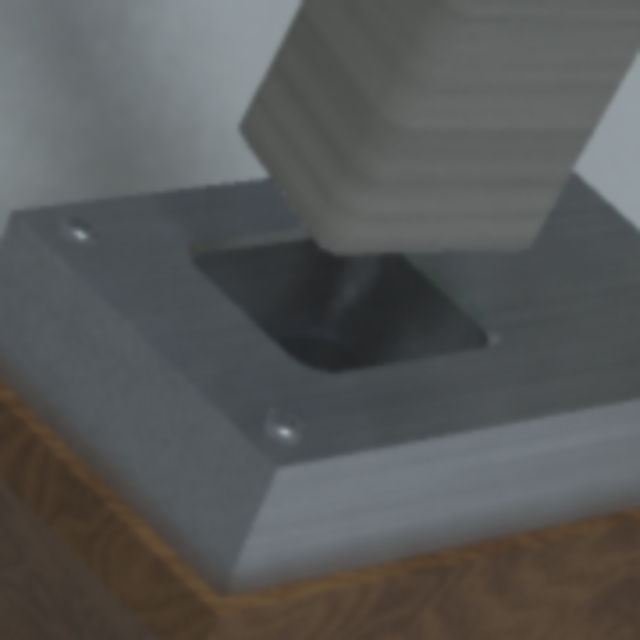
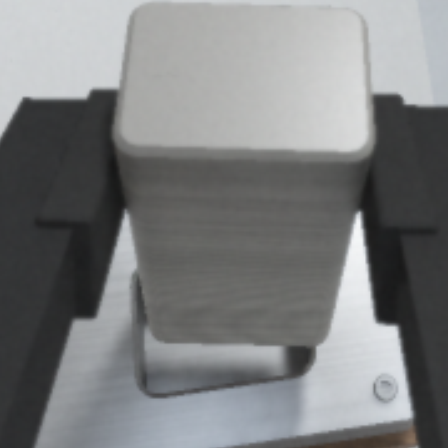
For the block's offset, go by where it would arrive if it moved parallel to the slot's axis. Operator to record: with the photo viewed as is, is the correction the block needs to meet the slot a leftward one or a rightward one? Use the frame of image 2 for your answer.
Leftward
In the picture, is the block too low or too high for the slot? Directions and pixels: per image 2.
It's too high in the picture.
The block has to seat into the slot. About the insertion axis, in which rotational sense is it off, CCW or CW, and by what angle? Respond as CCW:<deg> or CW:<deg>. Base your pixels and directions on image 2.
CW:9
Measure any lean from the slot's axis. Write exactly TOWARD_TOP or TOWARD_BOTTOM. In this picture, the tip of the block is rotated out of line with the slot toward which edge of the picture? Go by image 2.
TOWARD_BOTTOM
